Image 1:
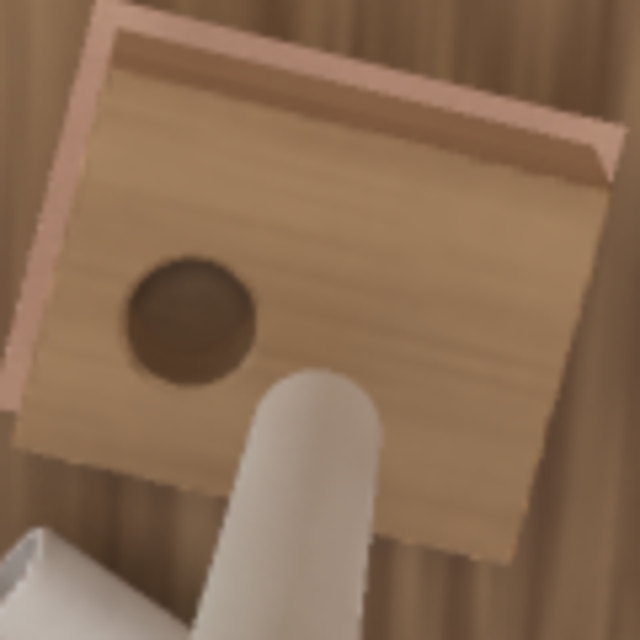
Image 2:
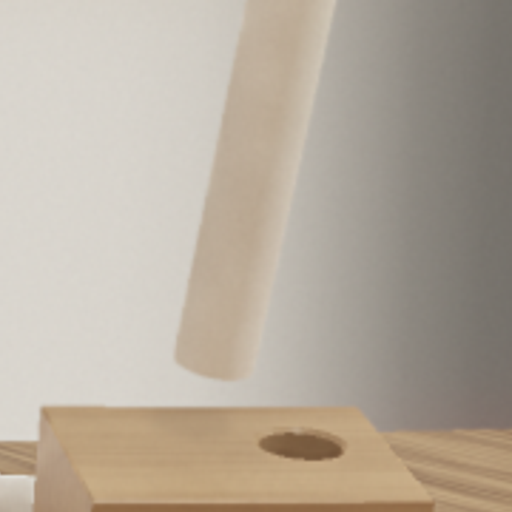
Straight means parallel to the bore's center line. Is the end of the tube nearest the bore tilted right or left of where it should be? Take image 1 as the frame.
right
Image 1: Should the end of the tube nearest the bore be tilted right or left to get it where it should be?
left
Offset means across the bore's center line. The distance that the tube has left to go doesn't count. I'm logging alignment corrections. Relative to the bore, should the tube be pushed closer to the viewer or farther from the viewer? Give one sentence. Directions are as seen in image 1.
It should be pushed closer to the viewer.
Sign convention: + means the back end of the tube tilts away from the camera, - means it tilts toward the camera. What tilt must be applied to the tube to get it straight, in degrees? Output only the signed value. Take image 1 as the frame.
+6
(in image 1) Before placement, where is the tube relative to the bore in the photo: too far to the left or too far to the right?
It's too far to the right.
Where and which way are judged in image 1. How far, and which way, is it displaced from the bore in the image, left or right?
9.9 mm right
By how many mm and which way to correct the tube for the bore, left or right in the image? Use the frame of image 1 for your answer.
9.9 mm left
